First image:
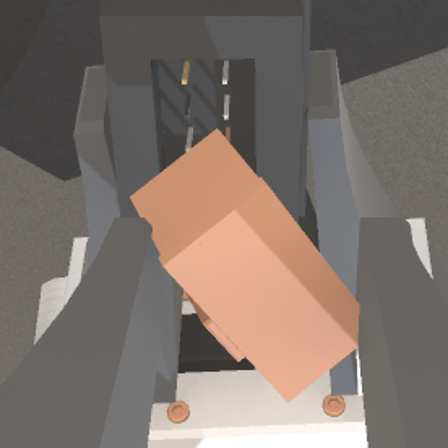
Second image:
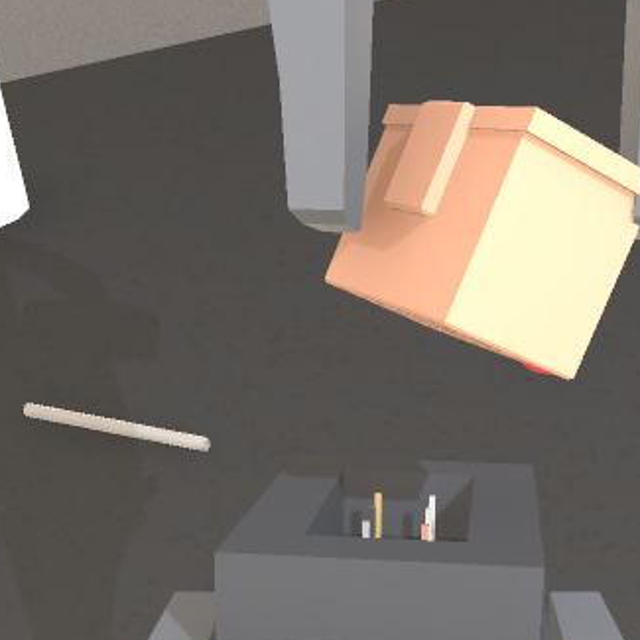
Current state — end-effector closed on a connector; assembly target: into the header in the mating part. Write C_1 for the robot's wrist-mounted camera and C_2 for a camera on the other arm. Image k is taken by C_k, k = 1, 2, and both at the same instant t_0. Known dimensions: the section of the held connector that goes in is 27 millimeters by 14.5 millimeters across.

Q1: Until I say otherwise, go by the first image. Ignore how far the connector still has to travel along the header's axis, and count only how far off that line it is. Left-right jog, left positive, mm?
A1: 4.0 mm

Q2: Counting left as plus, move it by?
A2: 4.0 mm

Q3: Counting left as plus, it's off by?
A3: -4.0 mm

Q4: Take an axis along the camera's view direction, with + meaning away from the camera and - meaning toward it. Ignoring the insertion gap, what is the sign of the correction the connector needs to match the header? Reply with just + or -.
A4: -

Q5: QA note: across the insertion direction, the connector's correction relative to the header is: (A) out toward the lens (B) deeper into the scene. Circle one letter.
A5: A

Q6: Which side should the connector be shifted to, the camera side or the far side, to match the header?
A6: The camera side, 2.3 mm.

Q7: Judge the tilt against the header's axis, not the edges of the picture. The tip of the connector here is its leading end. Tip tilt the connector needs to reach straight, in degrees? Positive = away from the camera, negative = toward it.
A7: -10°

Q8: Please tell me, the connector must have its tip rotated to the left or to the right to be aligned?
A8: To the right.

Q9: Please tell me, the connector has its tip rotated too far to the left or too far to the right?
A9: Too far to the left.

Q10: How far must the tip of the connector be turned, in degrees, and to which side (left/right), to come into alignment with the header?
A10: 20 degrees, right

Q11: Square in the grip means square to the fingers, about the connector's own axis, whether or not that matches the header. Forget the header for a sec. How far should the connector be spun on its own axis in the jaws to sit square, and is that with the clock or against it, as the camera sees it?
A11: 33 degrees with the clock

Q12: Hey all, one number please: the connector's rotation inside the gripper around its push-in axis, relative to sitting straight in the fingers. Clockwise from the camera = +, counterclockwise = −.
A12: -33°

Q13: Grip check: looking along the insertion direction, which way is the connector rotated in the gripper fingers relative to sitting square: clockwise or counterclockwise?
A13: Counterclockwise

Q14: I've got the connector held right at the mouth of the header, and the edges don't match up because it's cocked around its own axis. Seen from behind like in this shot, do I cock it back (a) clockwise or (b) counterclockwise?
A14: a
